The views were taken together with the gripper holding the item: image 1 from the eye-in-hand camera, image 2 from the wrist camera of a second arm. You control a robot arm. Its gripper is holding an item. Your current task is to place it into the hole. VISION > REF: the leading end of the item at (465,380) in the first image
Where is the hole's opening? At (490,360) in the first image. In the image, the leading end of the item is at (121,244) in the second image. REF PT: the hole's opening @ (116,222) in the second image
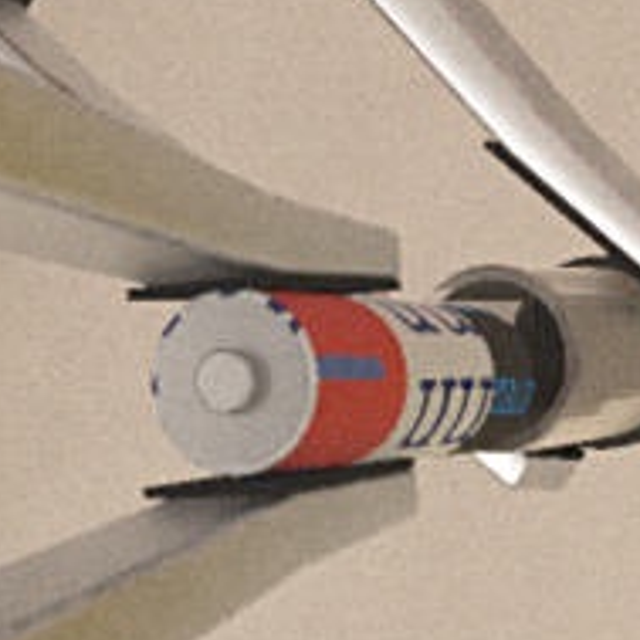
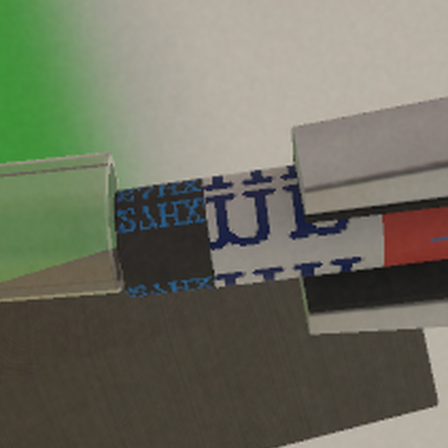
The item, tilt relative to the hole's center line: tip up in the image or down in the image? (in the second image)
Down

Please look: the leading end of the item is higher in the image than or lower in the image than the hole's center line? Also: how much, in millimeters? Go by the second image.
Lower, 3.0 mm
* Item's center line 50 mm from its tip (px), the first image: (230,381)
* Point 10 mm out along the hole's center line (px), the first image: (449,363)
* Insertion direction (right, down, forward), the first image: [0.44, -0.09, 0.89]
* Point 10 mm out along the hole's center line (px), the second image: (193,215)
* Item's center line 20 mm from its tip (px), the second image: (277,223)
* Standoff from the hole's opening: 0.4 mm
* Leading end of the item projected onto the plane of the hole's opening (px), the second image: (117,245)
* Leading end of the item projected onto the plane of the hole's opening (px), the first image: (467,380)
